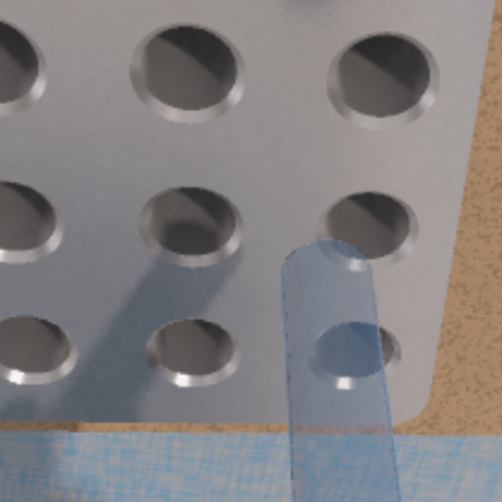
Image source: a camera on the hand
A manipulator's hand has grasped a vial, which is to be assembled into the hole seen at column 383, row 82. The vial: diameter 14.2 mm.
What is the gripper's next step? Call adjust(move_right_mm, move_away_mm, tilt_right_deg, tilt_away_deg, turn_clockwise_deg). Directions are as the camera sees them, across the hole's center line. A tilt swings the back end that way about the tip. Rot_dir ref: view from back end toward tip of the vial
adjust(12.1, -3.6, -1, 0, 0)
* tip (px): (325, 271)
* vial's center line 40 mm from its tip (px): (343, 468)
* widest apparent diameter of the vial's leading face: 83 px
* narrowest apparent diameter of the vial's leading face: 62 px
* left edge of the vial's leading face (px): (284, 275)
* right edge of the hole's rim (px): (430, 78)
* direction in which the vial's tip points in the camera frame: [-0.09, -0.72, 0.69]
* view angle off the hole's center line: 34 degrees
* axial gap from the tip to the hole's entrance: 44.5 mm
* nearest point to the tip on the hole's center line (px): (402, 246)
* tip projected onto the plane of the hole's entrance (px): (316, 105)
